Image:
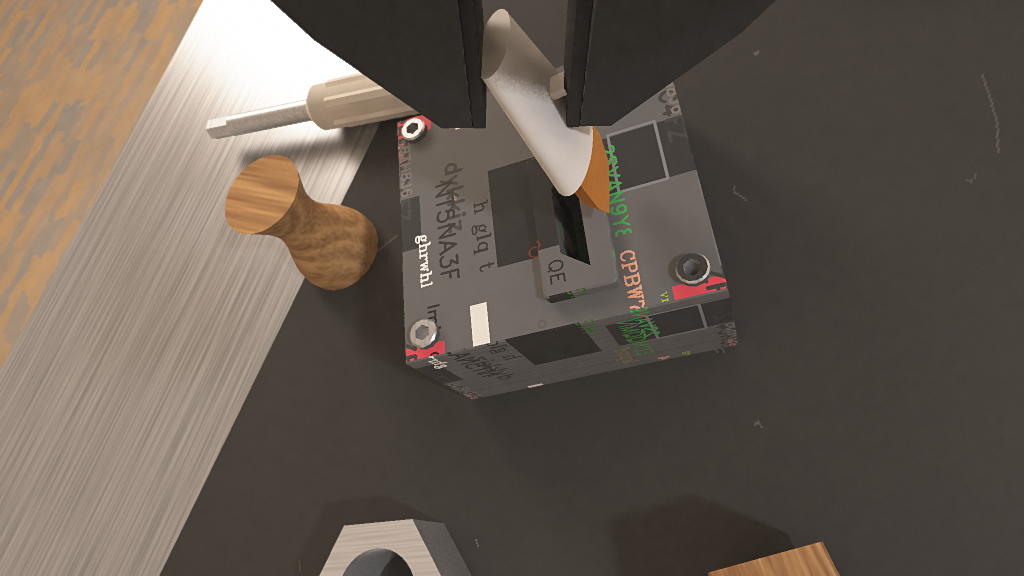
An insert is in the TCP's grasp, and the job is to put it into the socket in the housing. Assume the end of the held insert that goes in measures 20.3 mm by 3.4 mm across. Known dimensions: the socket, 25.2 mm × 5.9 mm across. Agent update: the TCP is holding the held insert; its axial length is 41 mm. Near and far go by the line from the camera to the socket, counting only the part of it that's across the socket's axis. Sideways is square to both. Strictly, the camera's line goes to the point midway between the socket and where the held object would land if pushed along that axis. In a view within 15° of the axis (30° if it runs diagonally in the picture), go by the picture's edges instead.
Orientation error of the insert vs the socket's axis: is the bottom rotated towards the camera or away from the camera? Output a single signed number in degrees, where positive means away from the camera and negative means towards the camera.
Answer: -14.3
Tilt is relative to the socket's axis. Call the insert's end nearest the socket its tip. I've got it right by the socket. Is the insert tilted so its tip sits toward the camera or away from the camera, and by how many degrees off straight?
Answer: Tip toward the camera, 14.3°
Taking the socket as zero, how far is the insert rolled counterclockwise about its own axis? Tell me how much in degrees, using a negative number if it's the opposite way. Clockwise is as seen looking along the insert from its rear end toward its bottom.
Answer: -5.8
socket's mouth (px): (568, 216)
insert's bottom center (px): (604, 189)
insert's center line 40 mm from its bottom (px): (498, 48)
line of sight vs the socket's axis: 32.2°
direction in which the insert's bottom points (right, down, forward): [0.54, 0.48, 0.69]
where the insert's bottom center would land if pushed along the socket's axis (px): (607, 196)
